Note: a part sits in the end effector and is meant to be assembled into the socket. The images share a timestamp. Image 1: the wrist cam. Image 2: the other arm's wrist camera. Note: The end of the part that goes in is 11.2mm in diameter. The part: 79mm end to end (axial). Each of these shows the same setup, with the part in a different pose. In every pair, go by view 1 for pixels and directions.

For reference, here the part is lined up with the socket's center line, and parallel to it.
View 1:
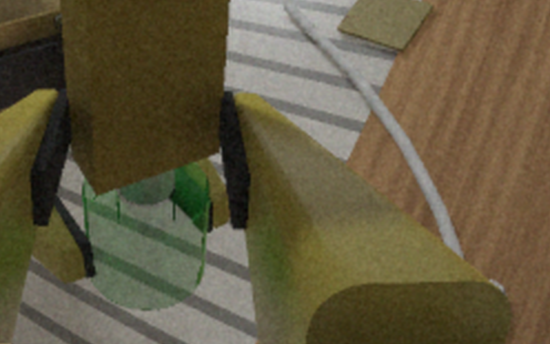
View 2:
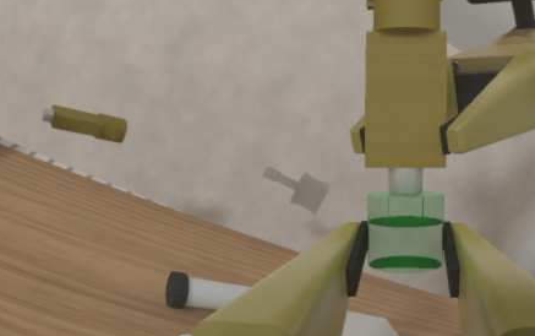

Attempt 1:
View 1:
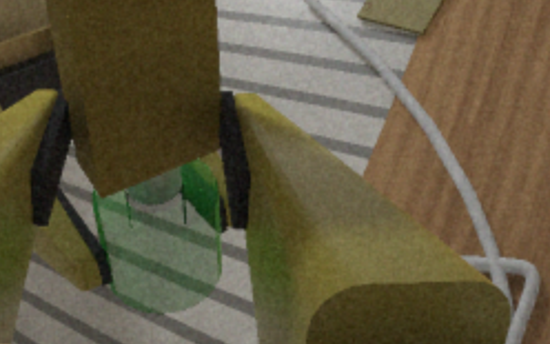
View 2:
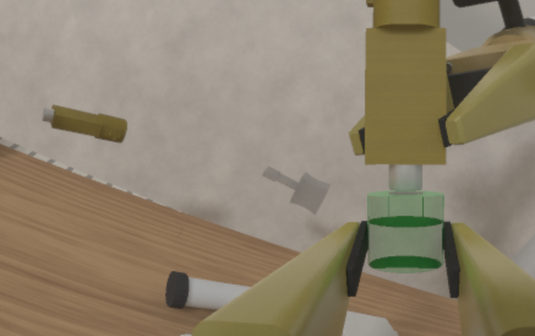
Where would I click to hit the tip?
[154, 186]
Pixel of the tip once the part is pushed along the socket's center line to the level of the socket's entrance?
[154, 190]
